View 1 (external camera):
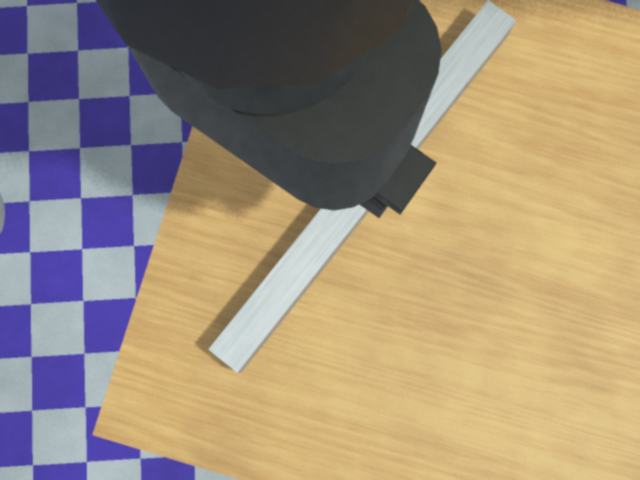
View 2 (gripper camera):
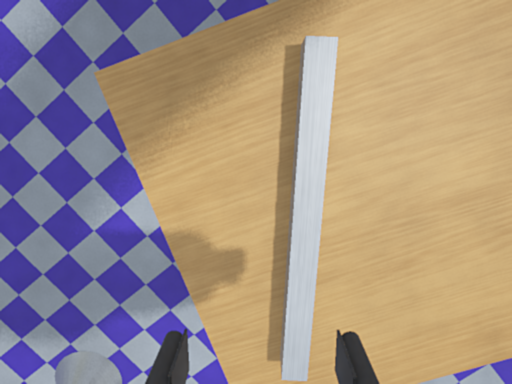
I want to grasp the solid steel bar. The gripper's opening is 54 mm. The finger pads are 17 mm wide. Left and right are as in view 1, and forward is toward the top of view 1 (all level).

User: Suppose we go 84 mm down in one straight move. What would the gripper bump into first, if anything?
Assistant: The solid steel bar
